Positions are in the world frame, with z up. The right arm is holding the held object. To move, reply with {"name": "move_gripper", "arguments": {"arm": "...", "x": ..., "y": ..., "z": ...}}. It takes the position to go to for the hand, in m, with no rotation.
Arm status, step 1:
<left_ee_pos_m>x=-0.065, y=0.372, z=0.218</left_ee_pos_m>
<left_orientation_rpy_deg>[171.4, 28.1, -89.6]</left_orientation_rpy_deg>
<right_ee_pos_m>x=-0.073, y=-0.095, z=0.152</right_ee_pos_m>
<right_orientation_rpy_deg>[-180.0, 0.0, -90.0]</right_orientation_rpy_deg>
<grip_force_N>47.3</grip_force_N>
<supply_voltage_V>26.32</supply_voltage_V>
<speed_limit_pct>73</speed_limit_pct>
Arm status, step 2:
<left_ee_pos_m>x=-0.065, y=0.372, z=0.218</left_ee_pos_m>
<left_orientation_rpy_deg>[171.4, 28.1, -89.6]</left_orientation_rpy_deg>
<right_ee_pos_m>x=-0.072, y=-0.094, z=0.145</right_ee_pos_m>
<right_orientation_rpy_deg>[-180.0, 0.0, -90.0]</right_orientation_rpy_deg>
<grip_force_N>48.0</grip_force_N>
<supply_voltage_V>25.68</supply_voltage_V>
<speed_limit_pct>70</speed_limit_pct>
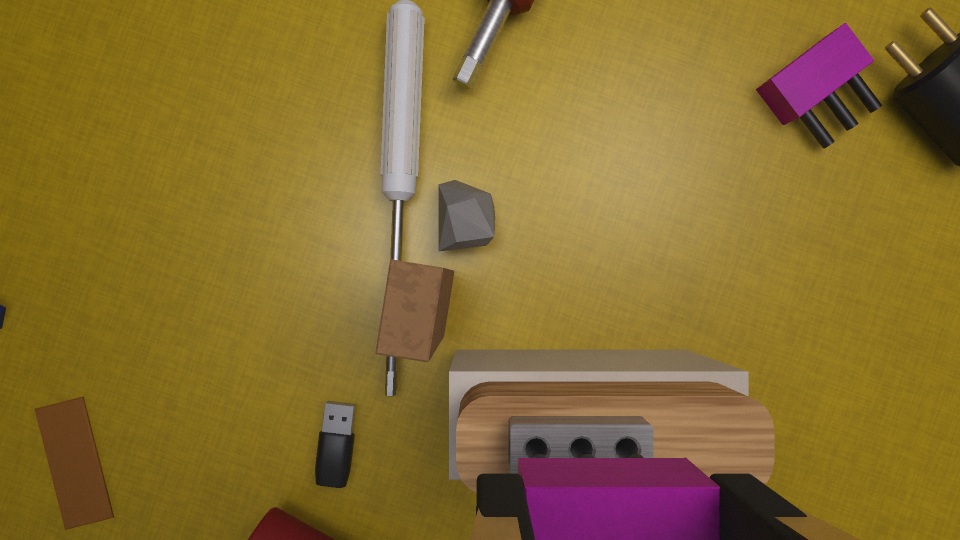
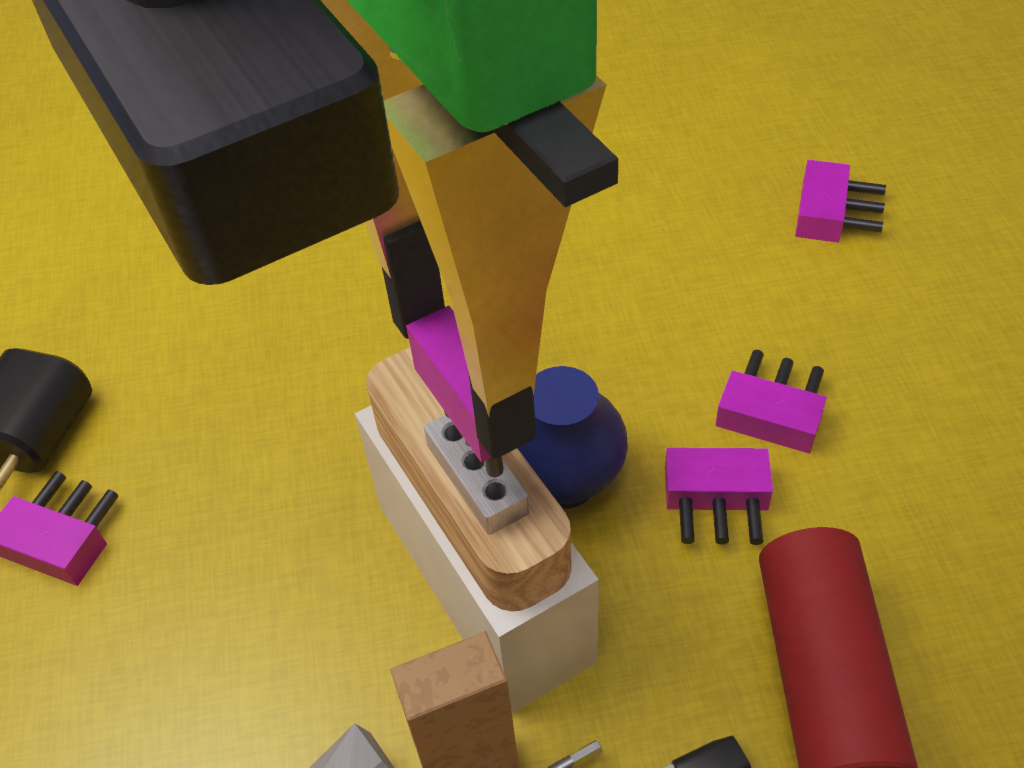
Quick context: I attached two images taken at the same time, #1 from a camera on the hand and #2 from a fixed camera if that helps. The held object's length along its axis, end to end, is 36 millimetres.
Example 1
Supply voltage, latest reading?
25.68 V

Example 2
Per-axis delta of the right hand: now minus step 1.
x=0.001, y=0.001, z=-0.007
